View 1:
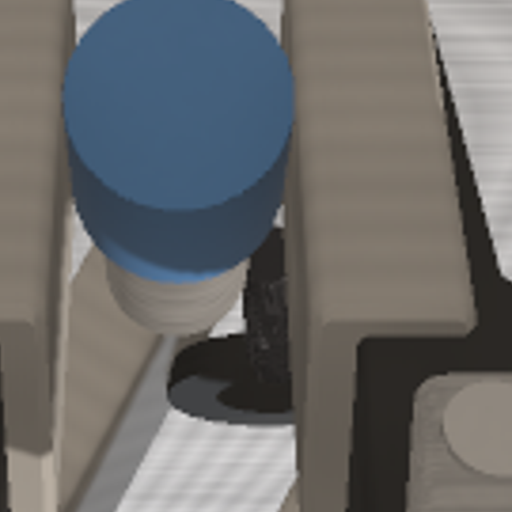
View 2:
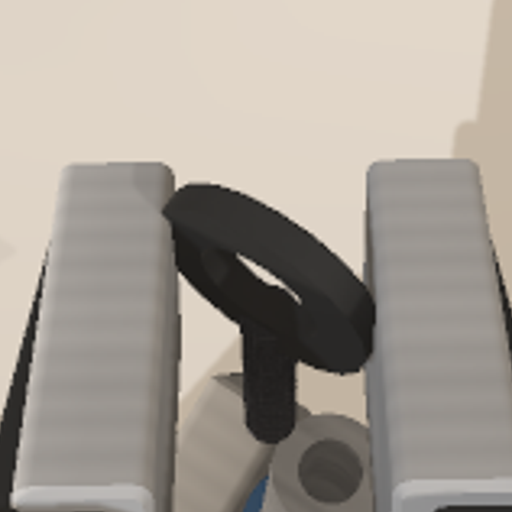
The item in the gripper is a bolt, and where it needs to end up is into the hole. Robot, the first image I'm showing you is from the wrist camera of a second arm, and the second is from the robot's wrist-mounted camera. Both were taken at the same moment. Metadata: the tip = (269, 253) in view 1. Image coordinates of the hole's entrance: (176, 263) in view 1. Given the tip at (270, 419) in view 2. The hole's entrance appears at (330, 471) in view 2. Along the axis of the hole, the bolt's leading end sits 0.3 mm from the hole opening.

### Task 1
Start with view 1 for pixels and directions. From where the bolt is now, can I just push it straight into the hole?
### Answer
Not yet. Swing the bolt's back end 3° left and 2° farther from the camera, pivoting on its tip. Shift the bolt 5.8 mm left and 1.2 mm closer to the camera. Then slide it straight in.
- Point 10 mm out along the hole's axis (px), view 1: (175, 308)
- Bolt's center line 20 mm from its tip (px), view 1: (274, 350)
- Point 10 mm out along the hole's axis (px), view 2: (343, 427)
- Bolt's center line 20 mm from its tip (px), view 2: (269, 320)
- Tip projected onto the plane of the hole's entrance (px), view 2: (270, 420)
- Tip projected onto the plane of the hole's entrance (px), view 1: (270, 252)

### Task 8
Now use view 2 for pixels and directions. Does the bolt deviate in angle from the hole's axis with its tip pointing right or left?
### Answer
Right

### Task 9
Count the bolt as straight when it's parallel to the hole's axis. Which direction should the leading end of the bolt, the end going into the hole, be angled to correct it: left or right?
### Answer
left
